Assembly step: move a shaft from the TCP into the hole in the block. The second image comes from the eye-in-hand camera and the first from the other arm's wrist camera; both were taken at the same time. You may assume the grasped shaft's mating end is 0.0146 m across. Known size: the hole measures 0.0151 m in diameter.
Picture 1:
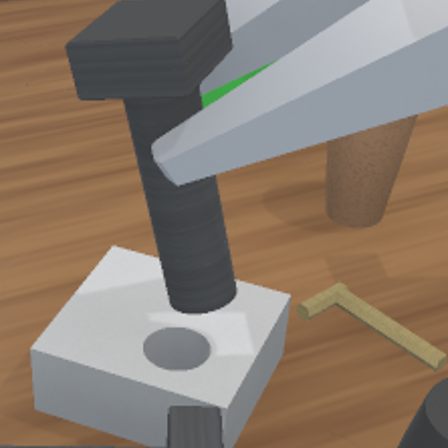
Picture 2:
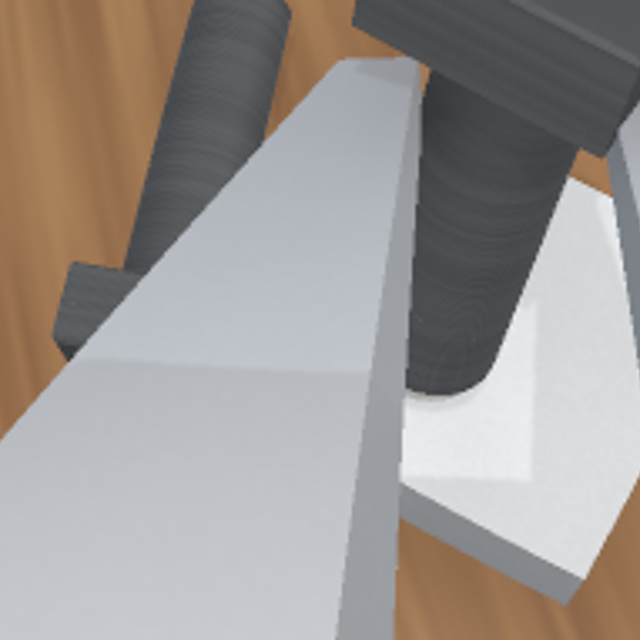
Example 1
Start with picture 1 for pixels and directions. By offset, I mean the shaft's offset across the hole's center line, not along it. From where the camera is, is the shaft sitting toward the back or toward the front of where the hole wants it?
back

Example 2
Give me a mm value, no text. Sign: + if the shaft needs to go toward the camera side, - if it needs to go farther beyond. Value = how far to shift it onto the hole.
1

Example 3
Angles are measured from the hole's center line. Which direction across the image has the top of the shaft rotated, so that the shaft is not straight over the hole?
Left

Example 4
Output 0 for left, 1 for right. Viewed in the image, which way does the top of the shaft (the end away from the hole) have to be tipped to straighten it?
1

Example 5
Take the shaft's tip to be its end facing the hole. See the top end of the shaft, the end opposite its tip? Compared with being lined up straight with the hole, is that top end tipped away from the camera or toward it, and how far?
Away from the camera, 7 degrees.

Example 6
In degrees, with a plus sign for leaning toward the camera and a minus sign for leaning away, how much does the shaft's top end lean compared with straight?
-7°

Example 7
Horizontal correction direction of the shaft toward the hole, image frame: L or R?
L

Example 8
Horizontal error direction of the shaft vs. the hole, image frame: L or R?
R

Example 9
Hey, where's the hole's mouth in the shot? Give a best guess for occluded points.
(176, 348)

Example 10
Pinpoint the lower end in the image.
(203, 295)

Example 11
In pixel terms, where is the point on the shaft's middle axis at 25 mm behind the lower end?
(180, 188)

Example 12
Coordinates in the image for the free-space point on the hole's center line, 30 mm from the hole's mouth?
(182, 235)

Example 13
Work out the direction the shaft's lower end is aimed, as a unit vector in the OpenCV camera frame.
[0.19, 0.78, 0.60]

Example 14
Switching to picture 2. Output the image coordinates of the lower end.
(431, 338)

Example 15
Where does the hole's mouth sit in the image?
(429, 342)

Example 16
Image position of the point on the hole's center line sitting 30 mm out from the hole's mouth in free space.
(435, 235)

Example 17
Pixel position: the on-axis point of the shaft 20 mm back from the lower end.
(467, 228)

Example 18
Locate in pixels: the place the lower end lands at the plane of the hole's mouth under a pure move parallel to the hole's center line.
(429, 381)

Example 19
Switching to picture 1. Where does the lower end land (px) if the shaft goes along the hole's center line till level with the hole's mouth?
(199, 347)

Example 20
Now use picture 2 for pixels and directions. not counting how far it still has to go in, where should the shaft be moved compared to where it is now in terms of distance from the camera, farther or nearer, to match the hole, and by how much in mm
farther, 5 mm

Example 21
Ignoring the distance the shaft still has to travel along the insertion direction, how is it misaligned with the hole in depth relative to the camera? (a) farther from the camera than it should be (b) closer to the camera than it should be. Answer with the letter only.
b
